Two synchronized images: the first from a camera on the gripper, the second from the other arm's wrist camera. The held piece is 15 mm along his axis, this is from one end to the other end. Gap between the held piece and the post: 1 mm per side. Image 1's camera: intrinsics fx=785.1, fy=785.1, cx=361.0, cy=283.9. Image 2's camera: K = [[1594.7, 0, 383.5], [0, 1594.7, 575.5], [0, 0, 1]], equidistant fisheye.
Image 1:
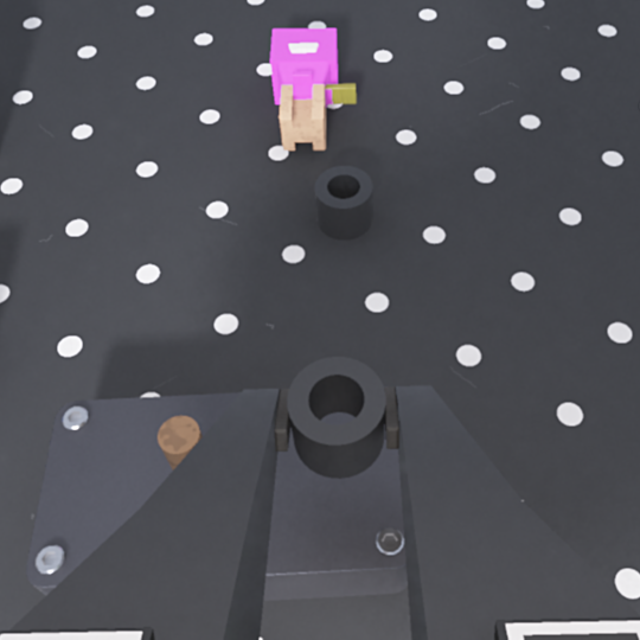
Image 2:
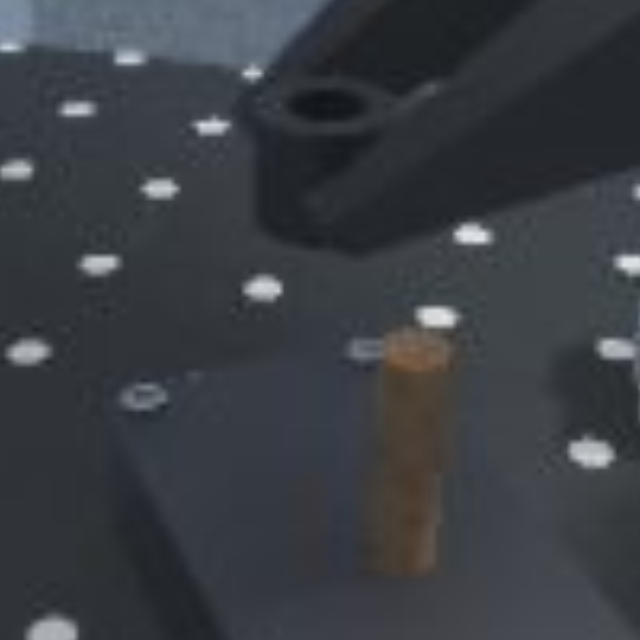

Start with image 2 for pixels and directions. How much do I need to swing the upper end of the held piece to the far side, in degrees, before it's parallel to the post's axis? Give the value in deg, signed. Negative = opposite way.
0.0
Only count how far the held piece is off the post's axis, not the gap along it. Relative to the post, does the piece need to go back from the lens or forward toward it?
Forward toward the lens, 29.7 mm.
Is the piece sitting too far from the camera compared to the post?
Yes
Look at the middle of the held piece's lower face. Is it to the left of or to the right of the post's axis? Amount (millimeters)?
11.6 mm left
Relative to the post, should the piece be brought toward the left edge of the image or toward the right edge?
It should be brought toward the right edge.
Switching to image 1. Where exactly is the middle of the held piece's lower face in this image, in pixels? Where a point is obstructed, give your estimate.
(339, 435)
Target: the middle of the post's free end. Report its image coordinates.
(178, 434)
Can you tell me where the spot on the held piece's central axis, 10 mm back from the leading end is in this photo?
(337, 412)
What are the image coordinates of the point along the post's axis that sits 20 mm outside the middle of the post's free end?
(156, 386)
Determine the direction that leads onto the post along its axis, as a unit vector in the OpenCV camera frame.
[0.01, 0.58, 0.81]
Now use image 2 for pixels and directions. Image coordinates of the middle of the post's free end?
(414, 349)
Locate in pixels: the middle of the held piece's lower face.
(322, 216)
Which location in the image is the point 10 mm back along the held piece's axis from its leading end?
(325, 145)
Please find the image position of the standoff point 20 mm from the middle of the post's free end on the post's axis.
(426, 188)
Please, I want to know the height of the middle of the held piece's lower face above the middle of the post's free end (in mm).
0.5
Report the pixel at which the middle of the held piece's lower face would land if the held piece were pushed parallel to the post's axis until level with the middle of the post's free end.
(322, 220)
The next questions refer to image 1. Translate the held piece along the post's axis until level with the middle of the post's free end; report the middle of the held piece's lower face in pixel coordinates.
(339, 436)
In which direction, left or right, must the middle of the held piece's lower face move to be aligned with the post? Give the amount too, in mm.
30.1 mm left
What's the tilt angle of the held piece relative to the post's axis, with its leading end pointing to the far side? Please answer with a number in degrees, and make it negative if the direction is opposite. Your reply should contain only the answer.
0.0
